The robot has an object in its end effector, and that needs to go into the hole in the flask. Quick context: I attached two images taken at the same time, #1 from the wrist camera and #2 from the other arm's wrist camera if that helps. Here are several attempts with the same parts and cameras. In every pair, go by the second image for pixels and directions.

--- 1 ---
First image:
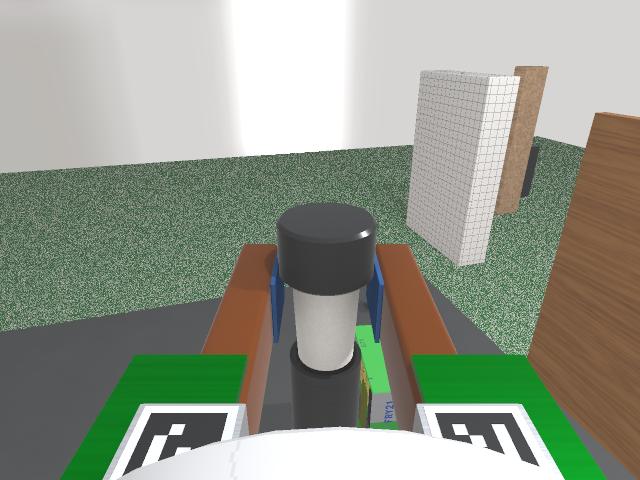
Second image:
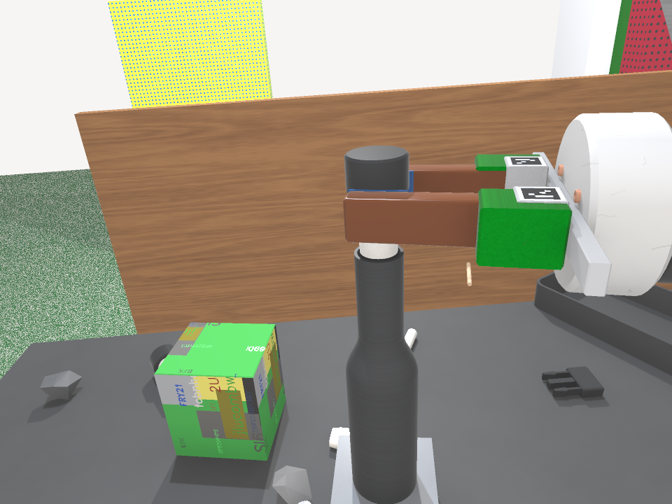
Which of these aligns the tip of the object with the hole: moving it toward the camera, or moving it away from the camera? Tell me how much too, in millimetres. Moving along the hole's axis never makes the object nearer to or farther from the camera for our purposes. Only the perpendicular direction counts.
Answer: 0.0 mm
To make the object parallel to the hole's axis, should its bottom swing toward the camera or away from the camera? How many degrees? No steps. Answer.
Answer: 0°

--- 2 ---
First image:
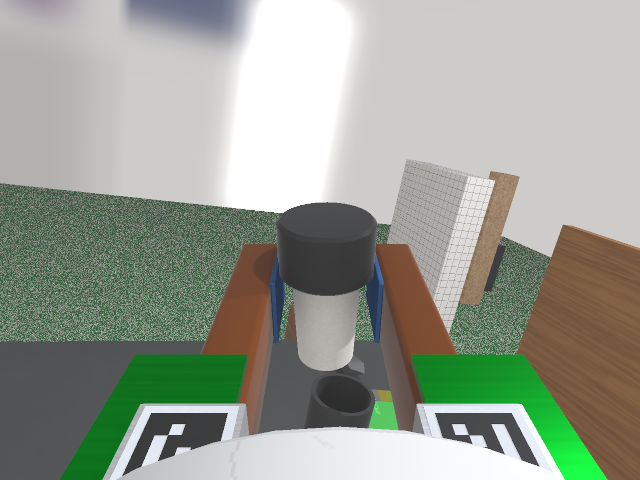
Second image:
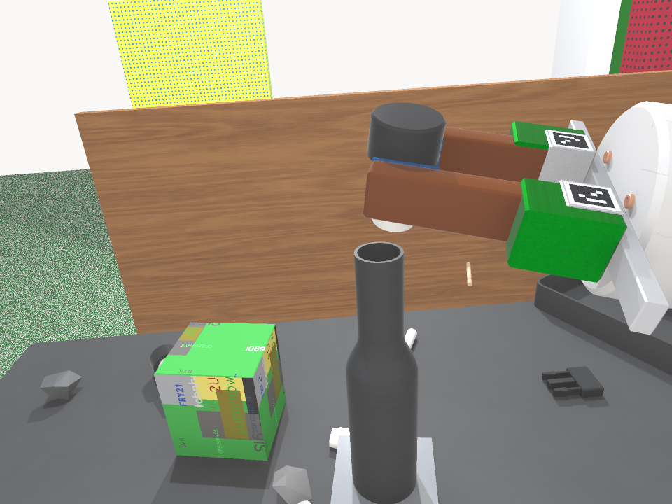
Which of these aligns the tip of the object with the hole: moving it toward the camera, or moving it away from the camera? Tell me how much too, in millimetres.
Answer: Away, 11.5 mm
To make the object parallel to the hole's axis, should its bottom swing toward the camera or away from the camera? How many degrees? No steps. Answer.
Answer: Toward, 12°

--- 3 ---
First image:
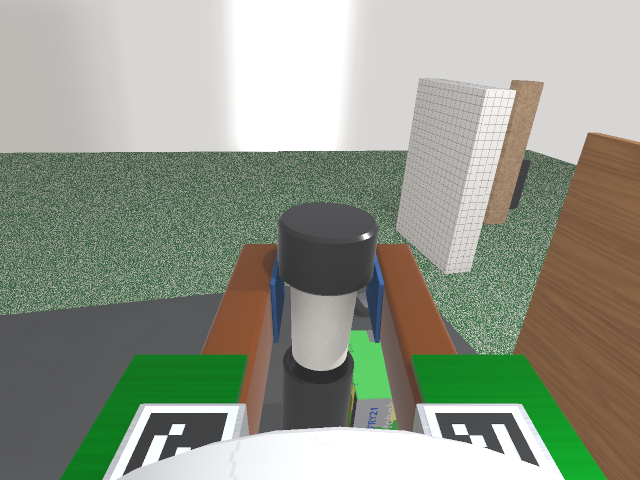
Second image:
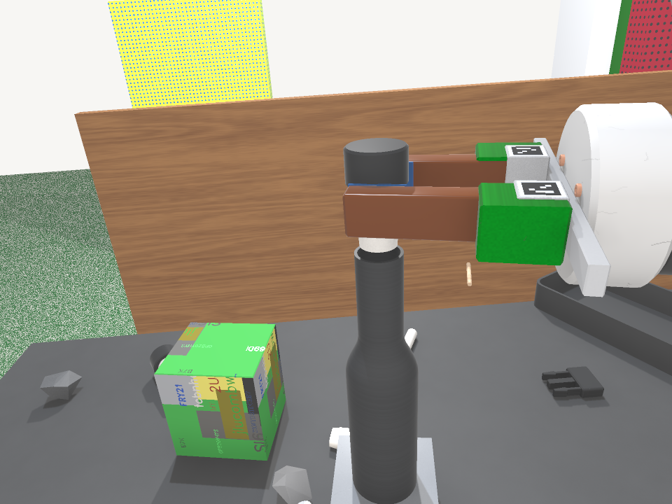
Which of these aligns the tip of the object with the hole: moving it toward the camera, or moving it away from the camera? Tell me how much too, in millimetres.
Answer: 0.0 mm
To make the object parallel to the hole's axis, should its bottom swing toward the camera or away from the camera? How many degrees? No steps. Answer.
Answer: 0°
